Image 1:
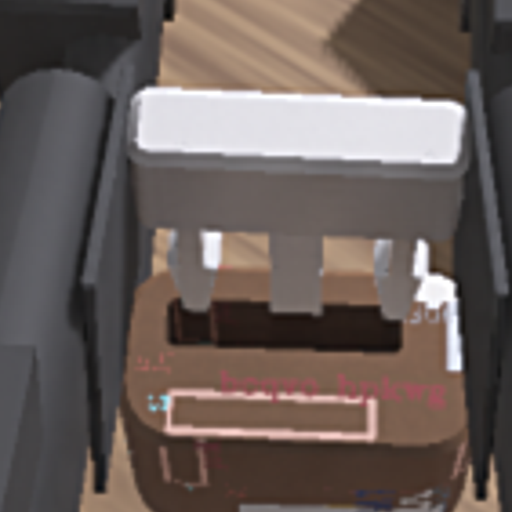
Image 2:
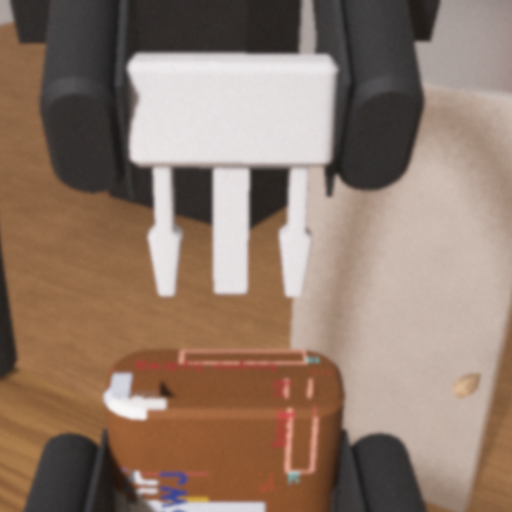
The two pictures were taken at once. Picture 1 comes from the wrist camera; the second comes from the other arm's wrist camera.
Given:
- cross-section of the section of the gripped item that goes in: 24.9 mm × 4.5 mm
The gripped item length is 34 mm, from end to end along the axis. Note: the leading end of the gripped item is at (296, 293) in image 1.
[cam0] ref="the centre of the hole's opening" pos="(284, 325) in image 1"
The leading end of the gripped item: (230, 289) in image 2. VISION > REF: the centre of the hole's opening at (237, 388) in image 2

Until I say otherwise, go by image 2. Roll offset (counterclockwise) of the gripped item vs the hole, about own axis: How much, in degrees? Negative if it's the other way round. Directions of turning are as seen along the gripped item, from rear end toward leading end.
-1
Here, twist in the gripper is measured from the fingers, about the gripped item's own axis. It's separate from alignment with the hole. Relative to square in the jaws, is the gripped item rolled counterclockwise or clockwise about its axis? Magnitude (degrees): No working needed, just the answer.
Clockwise, 2°
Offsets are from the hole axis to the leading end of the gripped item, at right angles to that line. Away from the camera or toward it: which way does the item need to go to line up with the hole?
toward
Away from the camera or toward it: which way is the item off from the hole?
away
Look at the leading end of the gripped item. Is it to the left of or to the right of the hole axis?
Left
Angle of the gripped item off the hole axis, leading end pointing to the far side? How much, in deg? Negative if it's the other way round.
-1
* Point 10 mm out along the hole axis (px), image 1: (285, 287)
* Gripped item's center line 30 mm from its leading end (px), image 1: (298, 152)
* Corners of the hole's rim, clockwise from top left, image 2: (160, 379), (315, 379), (318, 397), (158, 397)
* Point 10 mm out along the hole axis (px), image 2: (238, 334)
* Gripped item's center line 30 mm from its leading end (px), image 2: (231, 91)
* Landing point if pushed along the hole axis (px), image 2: (230, 376)
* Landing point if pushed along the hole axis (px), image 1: (295, 356)
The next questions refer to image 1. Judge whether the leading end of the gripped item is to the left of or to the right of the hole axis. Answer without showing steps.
Right
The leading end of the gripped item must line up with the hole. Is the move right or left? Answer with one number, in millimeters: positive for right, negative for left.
-1
